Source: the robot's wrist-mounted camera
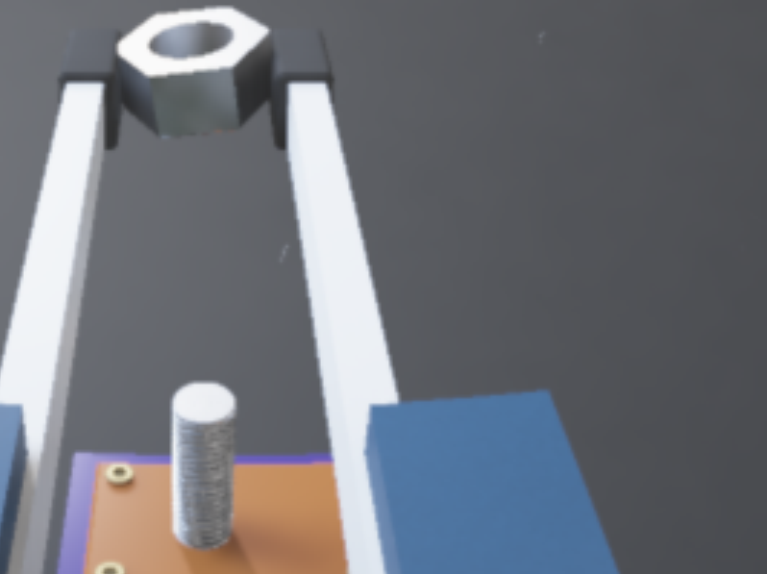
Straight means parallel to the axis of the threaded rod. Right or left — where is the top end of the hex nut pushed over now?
It is pushed over to the left.
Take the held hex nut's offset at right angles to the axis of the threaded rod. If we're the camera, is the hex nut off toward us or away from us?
toward us
